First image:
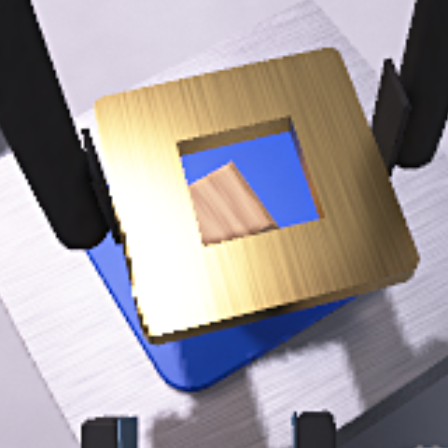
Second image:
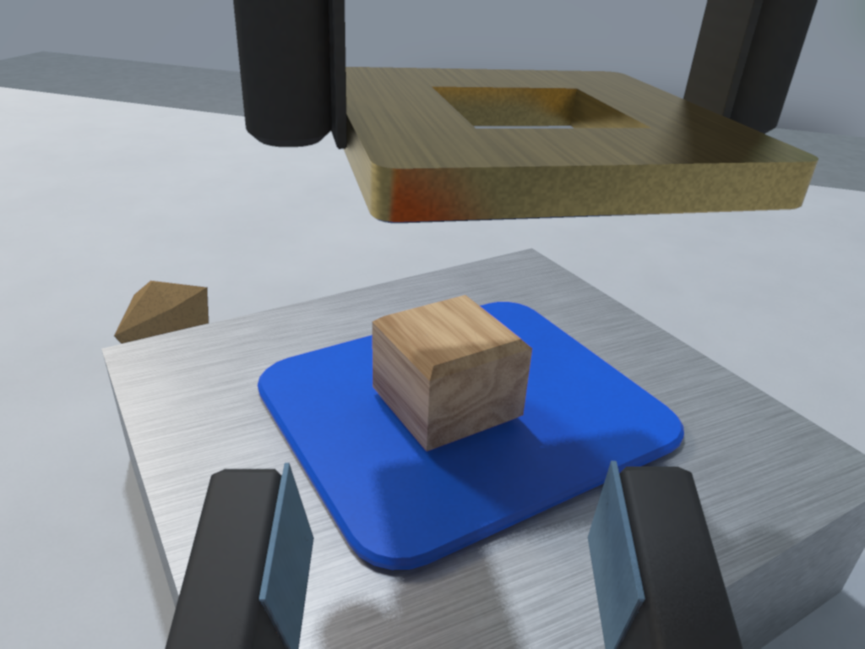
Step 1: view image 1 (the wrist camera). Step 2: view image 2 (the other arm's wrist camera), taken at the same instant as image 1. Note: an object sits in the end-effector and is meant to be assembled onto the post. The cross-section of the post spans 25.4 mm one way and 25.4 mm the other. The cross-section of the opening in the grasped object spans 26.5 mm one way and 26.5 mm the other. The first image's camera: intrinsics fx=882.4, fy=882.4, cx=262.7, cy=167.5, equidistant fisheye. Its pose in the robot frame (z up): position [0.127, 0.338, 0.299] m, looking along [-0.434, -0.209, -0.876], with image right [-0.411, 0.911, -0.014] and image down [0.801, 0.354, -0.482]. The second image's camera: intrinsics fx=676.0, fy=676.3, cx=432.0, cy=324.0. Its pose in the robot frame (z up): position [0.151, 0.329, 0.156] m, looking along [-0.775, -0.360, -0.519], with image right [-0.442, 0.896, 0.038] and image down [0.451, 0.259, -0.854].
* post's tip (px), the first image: [216, 213]
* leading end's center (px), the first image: [248, 193]
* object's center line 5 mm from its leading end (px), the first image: [248, 182]
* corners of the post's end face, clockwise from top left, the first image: [163, 203], [229, 166], [271, 223], [203, 263]
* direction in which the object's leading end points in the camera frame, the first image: [-0.01, 0.49, 0.87]
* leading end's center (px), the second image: [527, 147]
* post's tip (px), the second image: [450, 327]
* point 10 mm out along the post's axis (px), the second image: [453, 286]
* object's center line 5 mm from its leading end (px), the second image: [531, 116]
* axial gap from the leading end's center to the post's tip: 45 mm
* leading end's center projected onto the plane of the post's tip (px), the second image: [502, 374]
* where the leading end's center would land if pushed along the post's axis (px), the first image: [253, 269]

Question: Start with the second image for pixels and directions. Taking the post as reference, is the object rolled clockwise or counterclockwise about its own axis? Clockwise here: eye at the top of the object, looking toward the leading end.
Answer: clockwise

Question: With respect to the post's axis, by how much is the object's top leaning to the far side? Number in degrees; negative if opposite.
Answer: +1

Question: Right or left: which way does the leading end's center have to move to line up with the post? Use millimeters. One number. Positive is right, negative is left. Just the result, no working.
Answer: -11

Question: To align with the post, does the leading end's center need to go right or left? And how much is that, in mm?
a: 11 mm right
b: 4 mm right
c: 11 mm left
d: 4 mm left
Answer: c

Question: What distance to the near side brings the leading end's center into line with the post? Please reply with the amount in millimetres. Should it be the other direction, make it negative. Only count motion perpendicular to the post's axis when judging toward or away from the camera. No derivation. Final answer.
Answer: -16

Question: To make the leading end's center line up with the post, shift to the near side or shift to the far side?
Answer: far side
